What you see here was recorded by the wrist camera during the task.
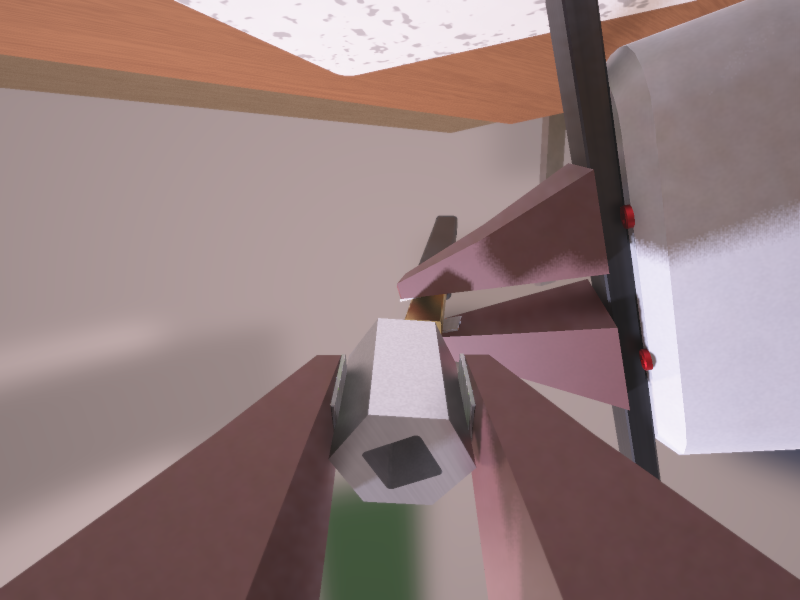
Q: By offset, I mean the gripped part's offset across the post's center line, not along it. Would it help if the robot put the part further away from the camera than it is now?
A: Yes
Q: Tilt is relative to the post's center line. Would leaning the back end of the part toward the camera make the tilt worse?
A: No
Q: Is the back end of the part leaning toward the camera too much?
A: No
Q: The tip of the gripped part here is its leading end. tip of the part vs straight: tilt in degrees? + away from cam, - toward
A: -5°
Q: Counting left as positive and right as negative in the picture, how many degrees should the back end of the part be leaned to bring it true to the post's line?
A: 10°
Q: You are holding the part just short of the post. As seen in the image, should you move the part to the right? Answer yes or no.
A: Yes
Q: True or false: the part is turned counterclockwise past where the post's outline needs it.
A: True
